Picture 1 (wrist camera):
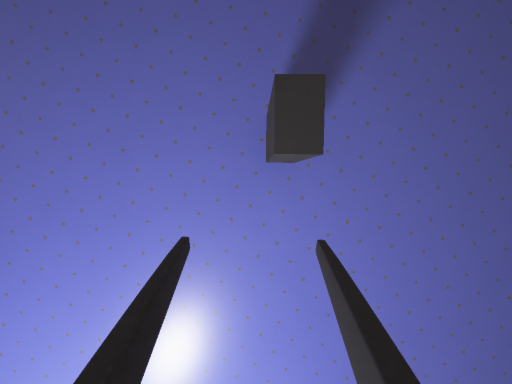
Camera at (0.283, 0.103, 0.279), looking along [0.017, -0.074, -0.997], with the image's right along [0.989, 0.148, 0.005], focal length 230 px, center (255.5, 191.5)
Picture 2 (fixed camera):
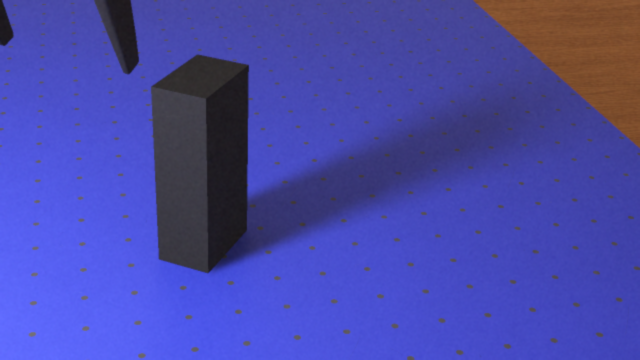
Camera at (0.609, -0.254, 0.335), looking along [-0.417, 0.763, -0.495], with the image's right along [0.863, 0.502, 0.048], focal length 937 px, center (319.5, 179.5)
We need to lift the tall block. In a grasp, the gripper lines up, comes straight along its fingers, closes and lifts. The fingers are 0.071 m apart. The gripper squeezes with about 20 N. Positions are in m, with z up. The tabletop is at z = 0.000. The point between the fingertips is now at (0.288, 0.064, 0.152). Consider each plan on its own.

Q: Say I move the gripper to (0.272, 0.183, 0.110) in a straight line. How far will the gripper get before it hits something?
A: About 0.103 m

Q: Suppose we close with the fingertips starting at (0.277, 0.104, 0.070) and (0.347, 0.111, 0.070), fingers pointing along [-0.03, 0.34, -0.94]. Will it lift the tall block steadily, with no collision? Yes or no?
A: No

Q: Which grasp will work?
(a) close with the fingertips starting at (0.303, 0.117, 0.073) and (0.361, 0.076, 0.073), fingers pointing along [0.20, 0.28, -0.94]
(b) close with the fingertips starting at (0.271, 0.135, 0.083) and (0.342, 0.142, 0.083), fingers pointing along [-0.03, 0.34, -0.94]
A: (b)

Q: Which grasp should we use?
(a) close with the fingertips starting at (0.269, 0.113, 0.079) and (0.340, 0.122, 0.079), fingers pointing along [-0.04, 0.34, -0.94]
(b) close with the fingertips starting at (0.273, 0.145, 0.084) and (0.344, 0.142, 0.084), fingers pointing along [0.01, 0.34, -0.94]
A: (b)

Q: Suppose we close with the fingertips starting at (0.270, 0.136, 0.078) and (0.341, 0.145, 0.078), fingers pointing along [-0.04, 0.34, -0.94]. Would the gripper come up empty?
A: No.

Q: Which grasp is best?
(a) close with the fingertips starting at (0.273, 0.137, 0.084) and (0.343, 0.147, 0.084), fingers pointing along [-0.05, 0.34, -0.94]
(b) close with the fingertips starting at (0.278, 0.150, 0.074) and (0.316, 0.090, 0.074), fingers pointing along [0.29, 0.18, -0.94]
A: (a)

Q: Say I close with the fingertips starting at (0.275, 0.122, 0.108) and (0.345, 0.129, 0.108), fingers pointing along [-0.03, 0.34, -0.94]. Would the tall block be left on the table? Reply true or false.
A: false

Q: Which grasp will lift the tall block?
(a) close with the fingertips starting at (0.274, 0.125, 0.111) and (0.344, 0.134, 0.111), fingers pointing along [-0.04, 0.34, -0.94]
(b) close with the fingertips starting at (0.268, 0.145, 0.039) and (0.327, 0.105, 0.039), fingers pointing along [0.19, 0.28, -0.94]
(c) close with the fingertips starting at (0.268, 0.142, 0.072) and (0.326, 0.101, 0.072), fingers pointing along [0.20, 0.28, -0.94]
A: (a)
